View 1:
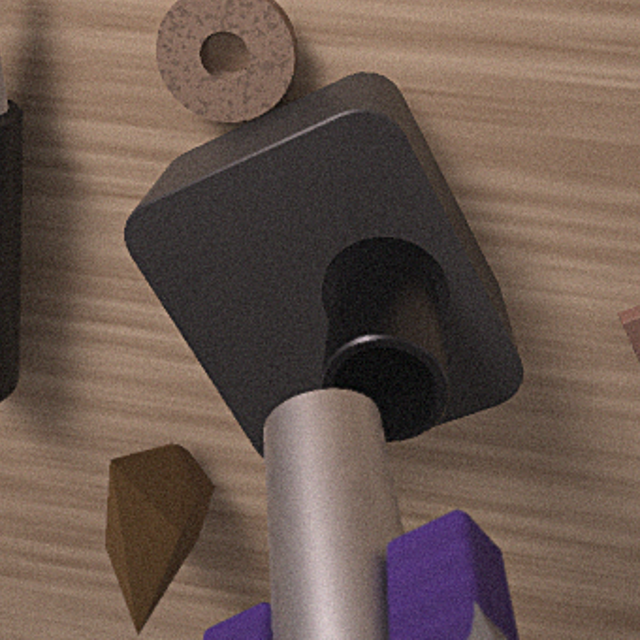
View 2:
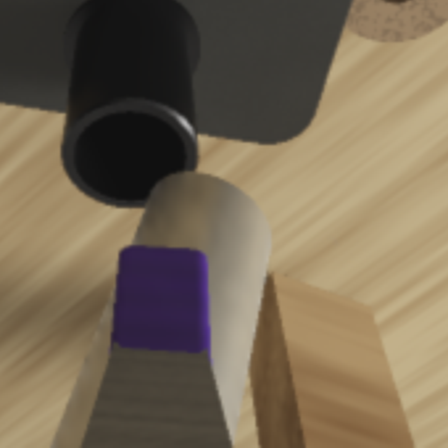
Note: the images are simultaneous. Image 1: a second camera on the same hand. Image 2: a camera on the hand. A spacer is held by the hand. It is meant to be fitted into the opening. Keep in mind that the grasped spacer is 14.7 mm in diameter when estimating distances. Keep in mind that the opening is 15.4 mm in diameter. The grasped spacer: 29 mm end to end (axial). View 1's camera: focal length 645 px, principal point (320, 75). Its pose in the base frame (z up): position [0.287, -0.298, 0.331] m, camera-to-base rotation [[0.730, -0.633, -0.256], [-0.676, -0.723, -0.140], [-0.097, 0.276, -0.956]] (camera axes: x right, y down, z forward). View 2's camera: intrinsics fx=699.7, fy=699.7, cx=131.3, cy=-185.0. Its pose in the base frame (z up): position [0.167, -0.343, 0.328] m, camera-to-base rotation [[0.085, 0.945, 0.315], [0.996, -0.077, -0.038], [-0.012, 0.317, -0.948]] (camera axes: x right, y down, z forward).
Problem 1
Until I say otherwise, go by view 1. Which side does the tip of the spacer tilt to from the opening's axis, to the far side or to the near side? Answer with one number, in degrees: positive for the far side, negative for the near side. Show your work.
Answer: If it were straight, the spacer would be seen about 45° from end-on
It's seen about 59° from end-on
Its rear end leans 59 - 45 = 14° to the far side, so its tip points to the near side
Answer: -14
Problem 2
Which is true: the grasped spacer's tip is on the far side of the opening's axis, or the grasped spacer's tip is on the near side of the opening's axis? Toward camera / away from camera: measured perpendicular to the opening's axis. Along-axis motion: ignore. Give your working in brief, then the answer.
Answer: View 1: tip at (322, 425), opening at (384, 391)
View 2: tip at (208, 223), opening at (129, 157)
Let g be the gap along the axis, d the offset away from view 1's camera, and s the offset to the right in view 1
s ≈ -8.1 mm
In view 1 it looks 4.1 mm out along the axis: 0.67 g + 0.74 d + 0.04 s = 4.1
In view 2 it looks 6.8 mm out along the axis: 0.7 g - 0.45 d + 0.56 s = 6.8
Solving: g = 12.7 mm, d = -5.5 mm
Answer: near side
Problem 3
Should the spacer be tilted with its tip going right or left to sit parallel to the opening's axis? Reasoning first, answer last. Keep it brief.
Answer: Tip at (322, 425)
20 mm back along its center line: (346, 621)
If it were straight, that would be at (302, 590)
The difference has a component of 45.1 px right
At about 10.28 px/mm, that's 45.1 / 10.28 = 4.4 mm
Its rear end leans asin(4.4 / 20) = 13° that way, so its tip points left
Answer: right
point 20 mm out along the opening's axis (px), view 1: (384, 520)
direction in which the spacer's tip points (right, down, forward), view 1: [-0.12, -0.51, 0.85]
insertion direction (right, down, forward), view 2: [0.01, -0.32, 0.95]
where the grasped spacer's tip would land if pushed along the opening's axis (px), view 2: (199, 141)
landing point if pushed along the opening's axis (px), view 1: (330, 355)
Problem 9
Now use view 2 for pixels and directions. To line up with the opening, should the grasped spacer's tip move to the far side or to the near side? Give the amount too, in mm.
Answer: 2.4 mm to the far side
